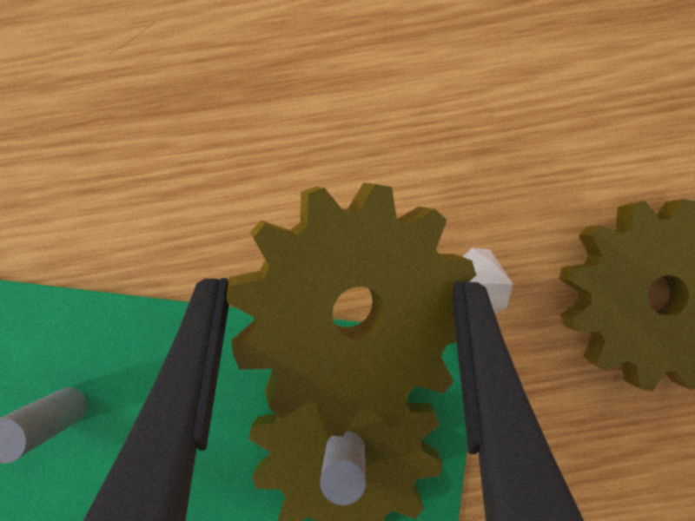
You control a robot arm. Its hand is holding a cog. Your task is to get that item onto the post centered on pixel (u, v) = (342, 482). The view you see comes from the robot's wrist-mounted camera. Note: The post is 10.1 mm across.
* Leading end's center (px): [347, 302]
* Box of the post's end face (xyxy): [320, 460, 365, 505]
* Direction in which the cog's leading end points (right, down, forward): [-0.21, -0.14, 0.97]
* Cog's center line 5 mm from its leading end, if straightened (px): [347, 305]
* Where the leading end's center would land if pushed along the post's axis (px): [348, 299]

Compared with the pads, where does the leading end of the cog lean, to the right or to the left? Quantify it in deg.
Left, 13°

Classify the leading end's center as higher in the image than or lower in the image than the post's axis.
Higher

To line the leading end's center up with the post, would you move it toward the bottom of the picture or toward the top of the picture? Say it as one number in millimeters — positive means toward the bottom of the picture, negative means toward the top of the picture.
+40.7

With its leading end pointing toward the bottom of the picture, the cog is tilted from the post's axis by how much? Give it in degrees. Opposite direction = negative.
-7

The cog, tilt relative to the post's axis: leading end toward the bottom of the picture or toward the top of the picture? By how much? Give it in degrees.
Up, 7°

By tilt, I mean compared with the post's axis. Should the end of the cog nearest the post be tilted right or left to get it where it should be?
right

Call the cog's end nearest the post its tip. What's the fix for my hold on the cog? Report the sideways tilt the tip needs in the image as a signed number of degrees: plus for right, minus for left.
14°
